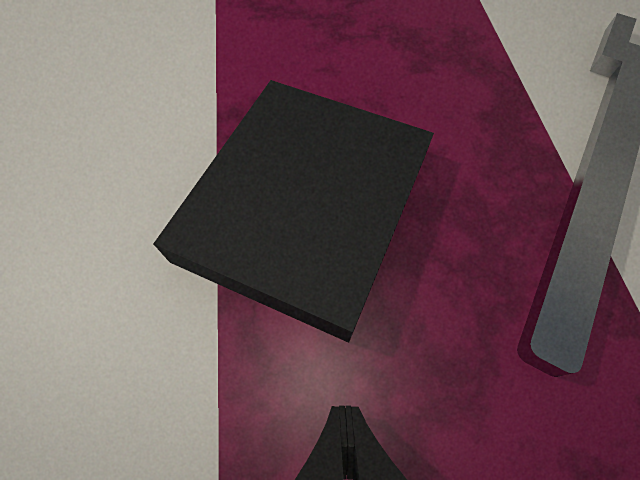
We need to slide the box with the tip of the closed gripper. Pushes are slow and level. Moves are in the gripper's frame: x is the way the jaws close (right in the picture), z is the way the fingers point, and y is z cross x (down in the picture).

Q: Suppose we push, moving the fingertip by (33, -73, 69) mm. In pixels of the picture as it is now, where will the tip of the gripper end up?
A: (403, 215)

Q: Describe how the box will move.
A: It slides along with almost no turn.

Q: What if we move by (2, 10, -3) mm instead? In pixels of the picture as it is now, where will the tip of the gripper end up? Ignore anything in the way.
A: (348, 444)
